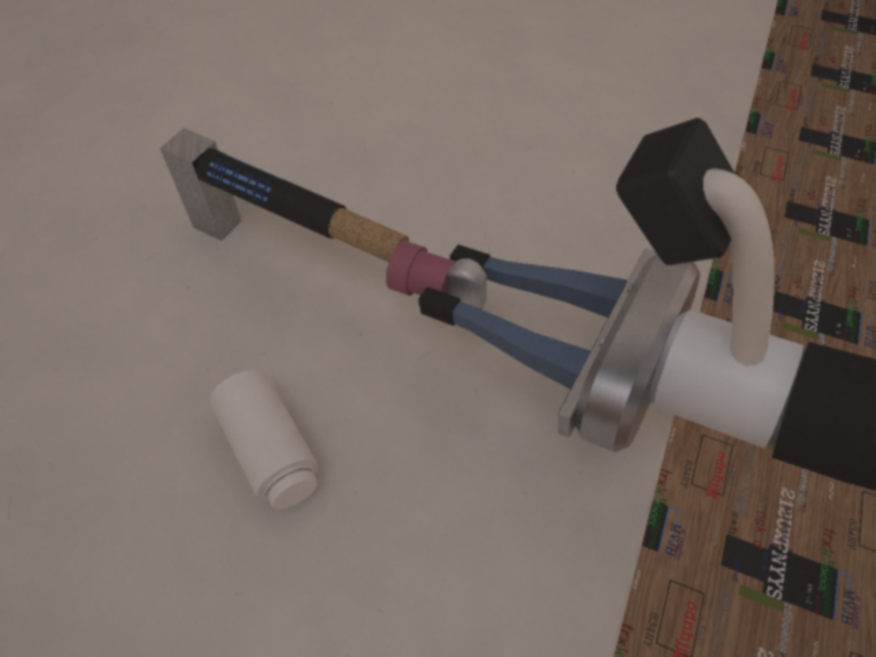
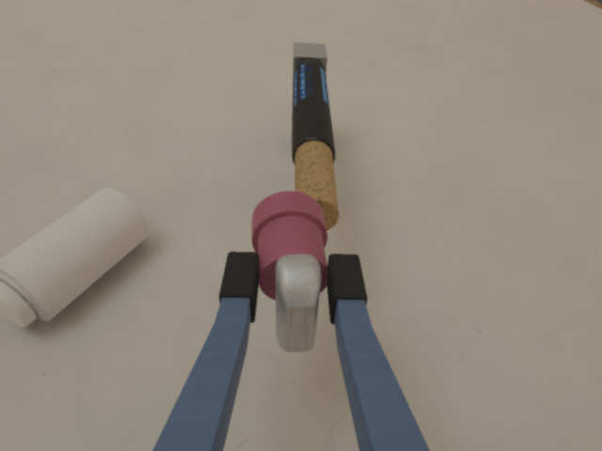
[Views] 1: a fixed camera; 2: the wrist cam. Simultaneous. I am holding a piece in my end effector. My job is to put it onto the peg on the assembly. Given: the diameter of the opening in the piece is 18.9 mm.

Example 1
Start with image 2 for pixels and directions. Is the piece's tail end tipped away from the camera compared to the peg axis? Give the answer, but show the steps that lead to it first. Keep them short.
If it were straight, the piece would be seen about 43° from end-on
It's seen about 40° from end-on
Its tail end leans 43 - 40 = 3° towards the camera, so its leading end points away from the camera
So: no
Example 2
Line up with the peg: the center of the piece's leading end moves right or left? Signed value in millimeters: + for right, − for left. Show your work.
Leading end at (287, 219), peg at (316, 216)
Gap along the axis ≈ 4.7 mm
Pushed straight on, it lands at (288, 211)
Its miss has a component of 28.7 px left
Scale that way ≈ 2.55 px/mm
Offset = 28.7 / 2.55 = 11.3 mm
So: 11.3
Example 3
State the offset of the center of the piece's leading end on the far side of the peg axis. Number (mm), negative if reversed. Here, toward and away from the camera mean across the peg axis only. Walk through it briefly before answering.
Image 2: leading end at (287, 219), peg at (316, 216)
Image 1: leading end at (397, 264), peg at (401, 250)
Let g be the gap along the axis, d the offset away from image 2's camera, and s the offset to the right in image 2
s ≈ -11.2 mm
In image 2 it looks 0.4 mm out along the axis: 0.67 g + 0.74 d + 0.04 s = 0.4
In image 1 it looks 1.2 mm out along the axis: 0.93 g + 0.31 d + 0.19 s = 1.2
Solving: g = 4.6 mm, d = -3.0 mm
So: -3.0
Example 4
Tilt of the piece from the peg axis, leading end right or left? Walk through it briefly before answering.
Leading end at (287, 219)
30 mm back along its center line: (294, 278)
If it were straight, that would be at (286, 281)
The difference has a component of 7.9 px right
At about 3.07 px/mm, that's 7.9 / 3.07 = 2.6 mm
Its tail end leans asin(2.6 / 30) = 5° that way, so its leading end points left
So: left
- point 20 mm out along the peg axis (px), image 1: (432, 264)
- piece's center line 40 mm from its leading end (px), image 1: (466, 287)
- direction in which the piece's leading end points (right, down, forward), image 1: [-0.91, -0.32, 0.27]
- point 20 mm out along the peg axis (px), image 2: (318, 254)
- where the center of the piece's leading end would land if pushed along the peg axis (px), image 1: (389, 261)
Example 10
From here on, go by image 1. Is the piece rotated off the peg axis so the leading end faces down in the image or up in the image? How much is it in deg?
down, 5°
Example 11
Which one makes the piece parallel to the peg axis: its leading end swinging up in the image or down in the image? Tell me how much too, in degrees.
up, 5°
